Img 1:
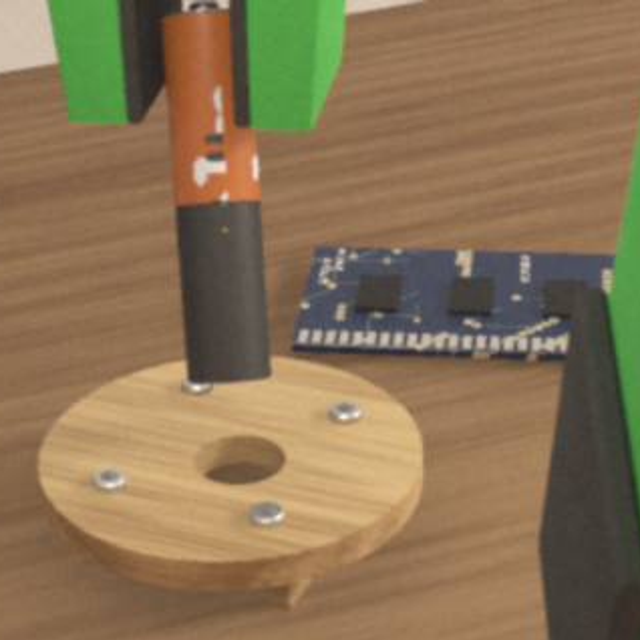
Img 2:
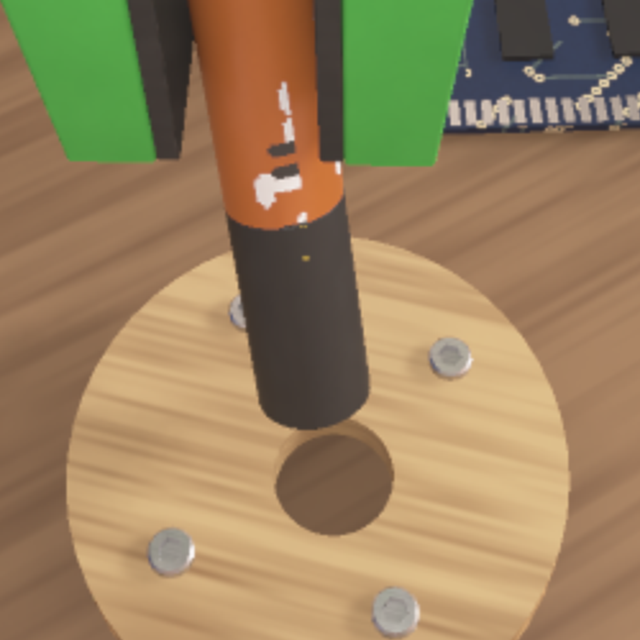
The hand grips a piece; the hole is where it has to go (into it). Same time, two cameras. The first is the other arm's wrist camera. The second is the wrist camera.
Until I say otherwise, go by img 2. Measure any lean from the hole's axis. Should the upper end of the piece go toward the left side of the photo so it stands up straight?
No

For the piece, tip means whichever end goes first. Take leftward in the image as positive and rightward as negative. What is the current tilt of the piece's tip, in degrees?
-5°

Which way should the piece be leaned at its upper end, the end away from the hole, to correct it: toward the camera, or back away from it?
Toward the camera

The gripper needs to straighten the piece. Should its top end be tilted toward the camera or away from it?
toward

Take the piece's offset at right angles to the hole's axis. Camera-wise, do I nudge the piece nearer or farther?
nearer

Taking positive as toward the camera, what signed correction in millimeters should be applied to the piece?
+4 mm

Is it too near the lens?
No

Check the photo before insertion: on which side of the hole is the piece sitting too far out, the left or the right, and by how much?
The left, 1 mm

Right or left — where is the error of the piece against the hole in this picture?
Left
